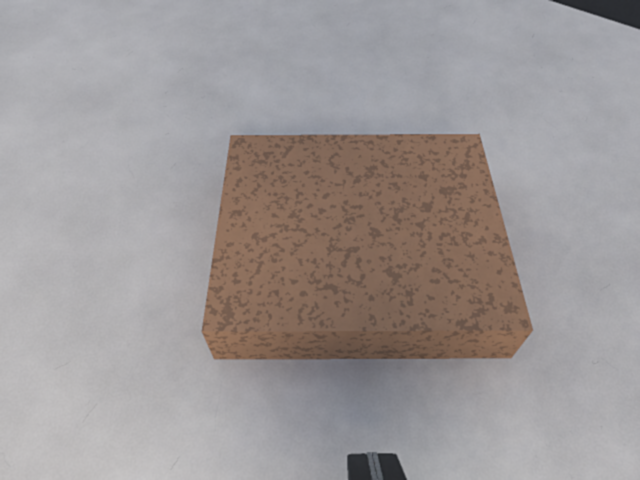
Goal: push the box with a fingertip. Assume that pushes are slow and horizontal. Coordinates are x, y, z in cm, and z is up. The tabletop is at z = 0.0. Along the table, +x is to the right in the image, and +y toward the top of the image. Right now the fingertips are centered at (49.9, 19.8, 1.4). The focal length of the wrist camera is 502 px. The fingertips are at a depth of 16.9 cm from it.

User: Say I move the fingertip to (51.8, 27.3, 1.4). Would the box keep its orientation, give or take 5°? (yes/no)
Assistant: no

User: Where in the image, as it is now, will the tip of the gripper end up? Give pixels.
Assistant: (407, 269)

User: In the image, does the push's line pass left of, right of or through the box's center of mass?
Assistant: Right of it

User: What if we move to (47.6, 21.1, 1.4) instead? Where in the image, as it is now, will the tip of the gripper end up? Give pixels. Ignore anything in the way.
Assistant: (306, 418)

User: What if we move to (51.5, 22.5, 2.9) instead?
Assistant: (418, 366)

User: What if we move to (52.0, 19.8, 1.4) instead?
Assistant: (436, 459)

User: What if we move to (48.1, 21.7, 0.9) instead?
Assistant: (320, 407)

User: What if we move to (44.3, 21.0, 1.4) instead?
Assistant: (211, 422)
